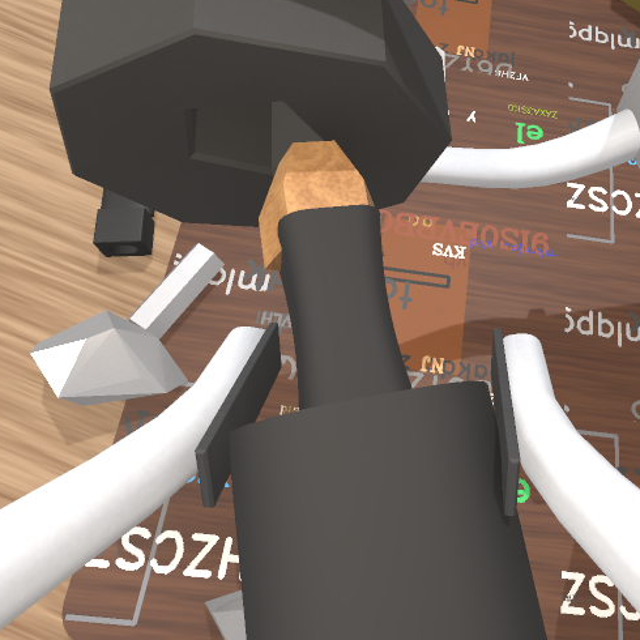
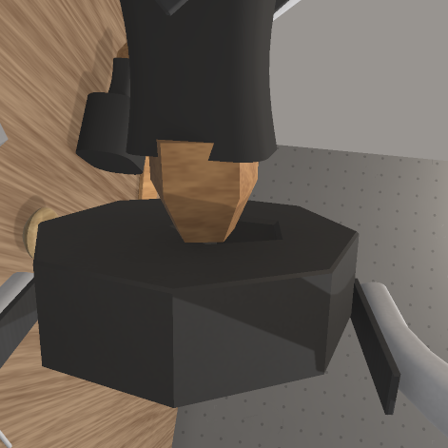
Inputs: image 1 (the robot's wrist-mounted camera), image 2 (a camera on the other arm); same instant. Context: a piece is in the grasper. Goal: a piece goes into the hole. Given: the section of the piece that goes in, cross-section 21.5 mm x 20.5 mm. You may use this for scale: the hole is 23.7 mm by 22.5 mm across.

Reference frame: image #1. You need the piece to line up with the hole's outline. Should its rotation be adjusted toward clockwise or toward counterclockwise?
It should be adjusted toward counterclockwise.

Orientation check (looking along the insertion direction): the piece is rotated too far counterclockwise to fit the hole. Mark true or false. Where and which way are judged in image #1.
False

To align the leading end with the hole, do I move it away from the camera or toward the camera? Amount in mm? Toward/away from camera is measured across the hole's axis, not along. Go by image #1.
Toward, 2.5 mm

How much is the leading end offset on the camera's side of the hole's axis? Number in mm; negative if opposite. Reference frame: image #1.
-2.5

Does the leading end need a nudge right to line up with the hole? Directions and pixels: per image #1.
No

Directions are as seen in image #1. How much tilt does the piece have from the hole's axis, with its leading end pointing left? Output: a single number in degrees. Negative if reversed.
6

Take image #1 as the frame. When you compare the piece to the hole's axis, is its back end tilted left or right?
Right
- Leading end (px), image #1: (312, 155)
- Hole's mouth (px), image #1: (253, 140)
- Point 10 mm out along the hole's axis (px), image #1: (253, 190)
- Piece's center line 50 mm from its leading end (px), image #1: (356, 430)
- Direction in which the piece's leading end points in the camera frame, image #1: [-0.21, -0.92, 0.32]
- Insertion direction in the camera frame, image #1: [-0.10, -0.93, 0.35]
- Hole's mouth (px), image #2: (230, 227)
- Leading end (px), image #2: (205, 232)
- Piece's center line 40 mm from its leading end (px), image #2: (199, 15)
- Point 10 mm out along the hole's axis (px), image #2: (231, 183)
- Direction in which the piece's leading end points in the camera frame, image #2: [-0.01, 0.94, 0.35]
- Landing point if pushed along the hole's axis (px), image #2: (205, 239)
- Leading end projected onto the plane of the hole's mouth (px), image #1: (312, 149)
